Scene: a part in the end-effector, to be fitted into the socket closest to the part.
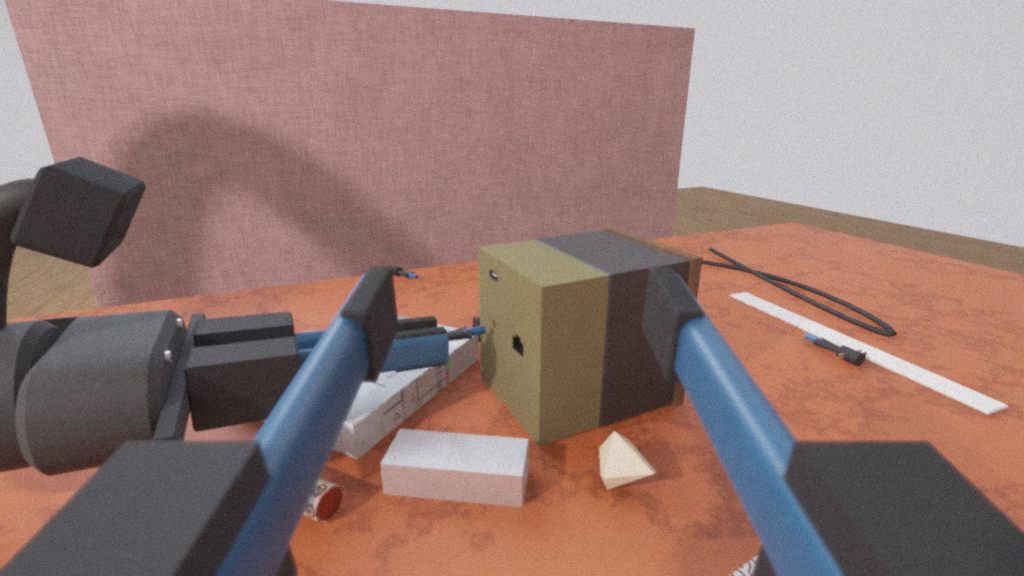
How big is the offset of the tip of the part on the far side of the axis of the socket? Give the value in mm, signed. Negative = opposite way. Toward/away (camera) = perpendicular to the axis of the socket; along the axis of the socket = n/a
1.9

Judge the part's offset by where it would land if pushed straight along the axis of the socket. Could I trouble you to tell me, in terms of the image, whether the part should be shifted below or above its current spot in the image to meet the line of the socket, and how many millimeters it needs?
Above, 1.5 mm

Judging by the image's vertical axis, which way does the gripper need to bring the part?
Up
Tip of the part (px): (484, 329)
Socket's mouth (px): (494, 324)
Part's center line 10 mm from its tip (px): (466, 332)
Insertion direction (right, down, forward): [0.90, -0.15, 0.41]
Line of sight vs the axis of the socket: 69°
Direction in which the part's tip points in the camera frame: [0.90, -0.15, 0.41]
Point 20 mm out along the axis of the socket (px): (459, 331)
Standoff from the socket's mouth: 5.4 mm
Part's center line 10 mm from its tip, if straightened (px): (466, 332)
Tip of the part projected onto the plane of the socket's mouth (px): (493, 327)
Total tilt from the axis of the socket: 0°
